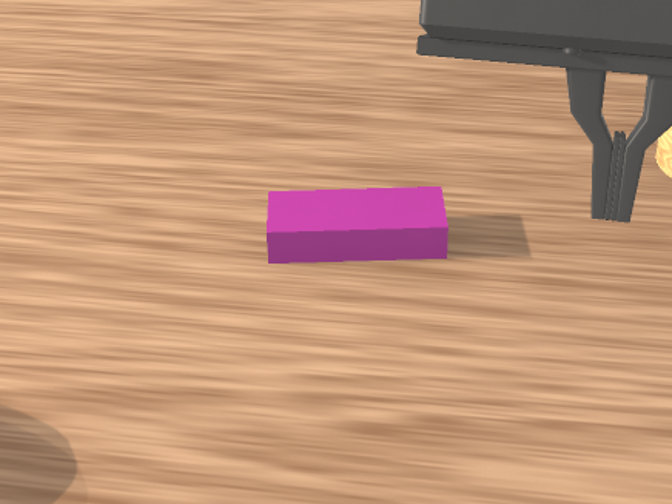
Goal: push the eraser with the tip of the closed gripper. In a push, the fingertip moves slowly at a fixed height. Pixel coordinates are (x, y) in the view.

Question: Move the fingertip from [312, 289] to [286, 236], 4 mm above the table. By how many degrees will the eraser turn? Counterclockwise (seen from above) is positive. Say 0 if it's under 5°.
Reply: -34
